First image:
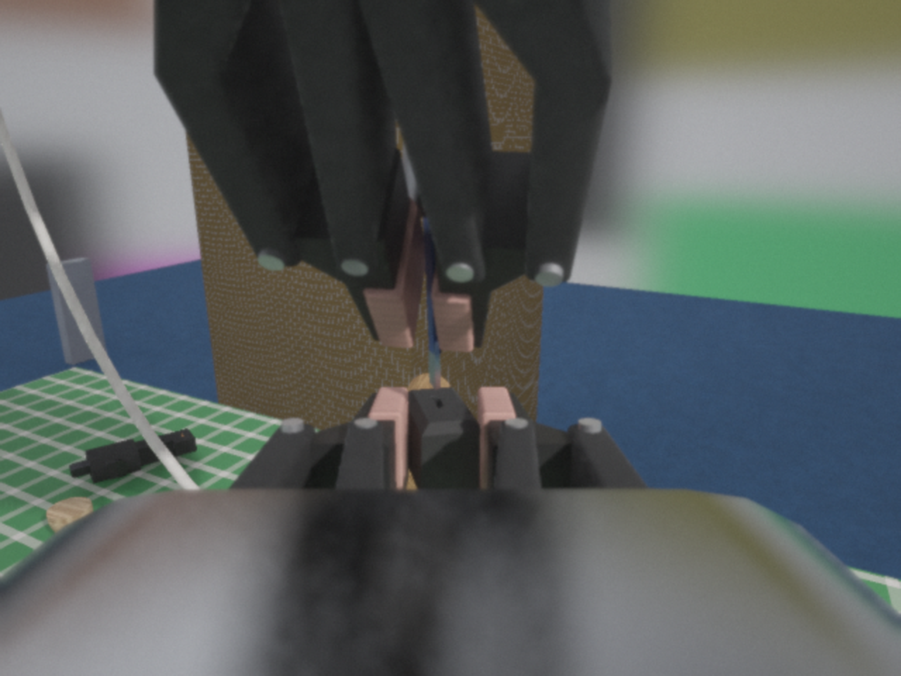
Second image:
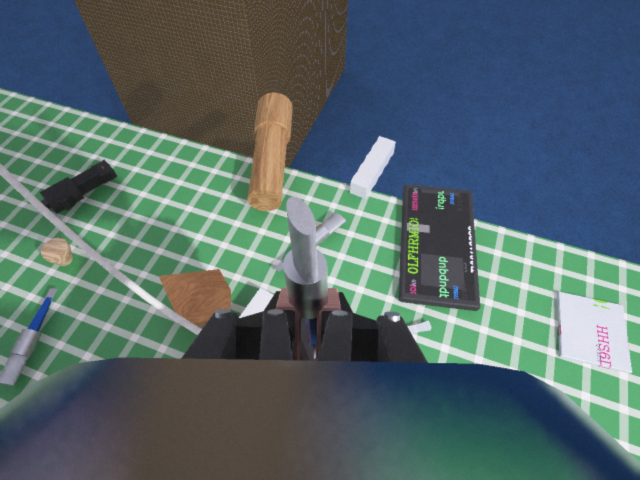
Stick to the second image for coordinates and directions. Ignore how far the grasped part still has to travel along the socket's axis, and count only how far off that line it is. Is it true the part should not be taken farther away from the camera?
No
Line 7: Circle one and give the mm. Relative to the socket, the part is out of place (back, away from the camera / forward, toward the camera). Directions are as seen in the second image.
Forward, toward the camera, 11.2 mm
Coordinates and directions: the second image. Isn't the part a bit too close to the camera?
Yes
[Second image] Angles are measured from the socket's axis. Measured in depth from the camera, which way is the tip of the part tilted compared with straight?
Toward the camera
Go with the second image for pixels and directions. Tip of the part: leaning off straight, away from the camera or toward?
Toward
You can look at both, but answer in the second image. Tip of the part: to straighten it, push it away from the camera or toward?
Away
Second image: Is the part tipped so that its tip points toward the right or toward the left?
Its tip points toward the right.
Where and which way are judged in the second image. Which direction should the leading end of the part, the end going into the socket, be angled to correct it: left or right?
left
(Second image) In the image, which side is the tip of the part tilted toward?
Right
